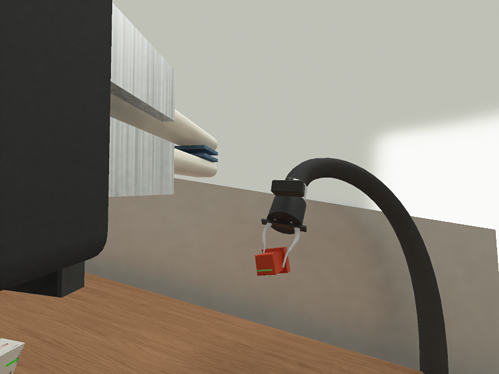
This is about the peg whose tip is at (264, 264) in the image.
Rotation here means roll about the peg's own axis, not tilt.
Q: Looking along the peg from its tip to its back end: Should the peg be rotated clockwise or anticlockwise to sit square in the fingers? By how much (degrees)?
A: clockwise, 17.6°
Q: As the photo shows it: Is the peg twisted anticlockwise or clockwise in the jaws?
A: anticlockwise
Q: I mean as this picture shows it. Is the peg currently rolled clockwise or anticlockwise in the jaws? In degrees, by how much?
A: anticlockwise, 17.6°
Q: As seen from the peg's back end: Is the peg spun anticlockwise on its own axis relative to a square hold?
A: no
